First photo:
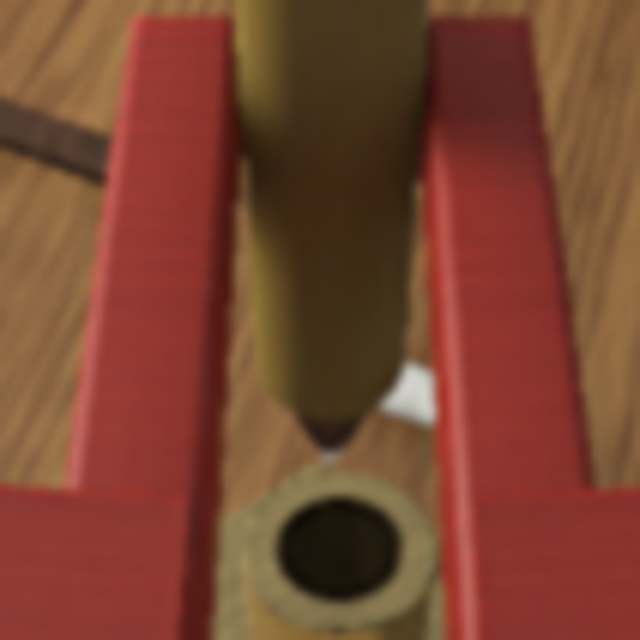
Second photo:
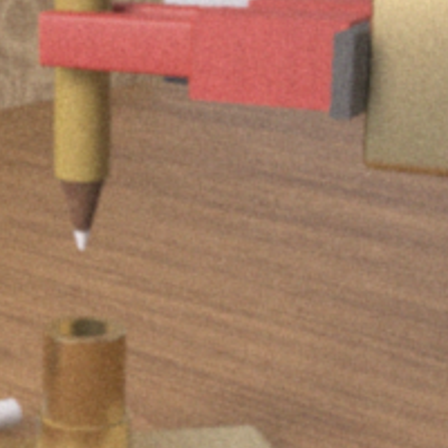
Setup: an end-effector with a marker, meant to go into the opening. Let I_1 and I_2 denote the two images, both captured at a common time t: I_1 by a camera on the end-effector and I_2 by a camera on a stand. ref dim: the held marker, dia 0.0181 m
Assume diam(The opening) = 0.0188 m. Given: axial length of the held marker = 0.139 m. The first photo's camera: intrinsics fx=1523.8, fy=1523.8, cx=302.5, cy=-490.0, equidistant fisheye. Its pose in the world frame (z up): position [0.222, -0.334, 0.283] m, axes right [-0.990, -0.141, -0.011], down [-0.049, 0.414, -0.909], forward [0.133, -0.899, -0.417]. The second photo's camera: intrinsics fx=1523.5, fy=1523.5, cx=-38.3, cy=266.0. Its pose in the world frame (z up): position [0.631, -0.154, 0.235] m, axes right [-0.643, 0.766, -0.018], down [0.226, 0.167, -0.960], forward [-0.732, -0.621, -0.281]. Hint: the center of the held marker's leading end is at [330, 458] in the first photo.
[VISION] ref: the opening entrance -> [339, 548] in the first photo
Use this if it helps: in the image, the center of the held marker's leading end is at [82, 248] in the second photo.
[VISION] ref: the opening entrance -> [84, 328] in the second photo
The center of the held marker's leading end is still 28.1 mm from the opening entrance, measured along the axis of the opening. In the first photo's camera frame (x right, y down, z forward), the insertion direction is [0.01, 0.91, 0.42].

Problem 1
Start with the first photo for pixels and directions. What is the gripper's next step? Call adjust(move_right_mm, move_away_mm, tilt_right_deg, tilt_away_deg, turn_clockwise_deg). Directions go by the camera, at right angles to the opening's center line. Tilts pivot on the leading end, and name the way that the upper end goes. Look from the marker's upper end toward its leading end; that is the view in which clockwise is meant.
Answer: adjust(1.3, -0.2, 0, 0, 0)
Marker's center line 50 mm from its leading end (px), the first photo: [331, 236]
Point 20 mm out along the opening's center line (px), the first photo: [340, 486]
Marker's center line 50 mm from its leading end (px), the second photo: [82, 99]
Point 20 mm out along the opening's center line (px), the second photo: [84, 271]
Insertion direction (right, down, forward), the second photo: [0.02, 0.96, 0.28]
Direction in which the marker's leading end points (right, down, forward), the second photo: [0.02, 0.96, 0.28]
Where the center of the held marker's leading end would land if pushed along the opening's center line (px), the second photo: [82, 329]
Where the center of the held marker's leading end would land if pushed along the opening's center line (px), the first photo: [330, 547]
